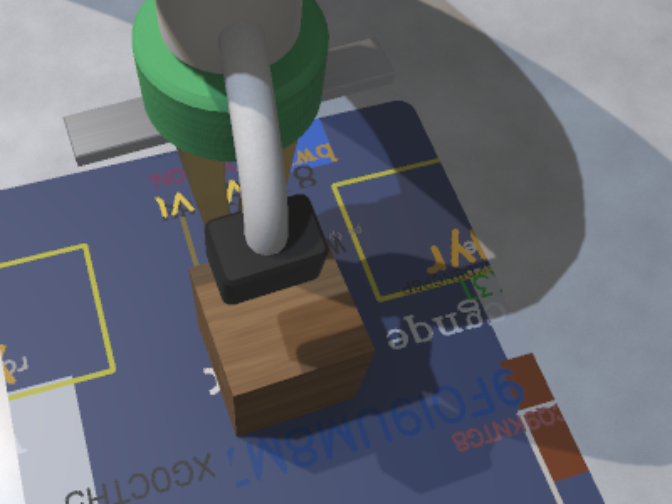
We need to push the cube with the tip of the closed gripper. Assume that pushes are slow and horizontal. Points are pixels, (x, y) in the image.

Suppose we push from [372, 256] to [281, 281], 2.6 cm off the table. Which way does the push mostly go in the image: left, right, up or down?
left

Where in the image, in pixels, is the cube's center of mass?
[277, 337]

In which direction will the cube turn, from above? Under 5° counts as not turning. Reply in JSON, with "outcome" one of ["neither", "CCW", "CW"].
{"outcome": "CCW"}
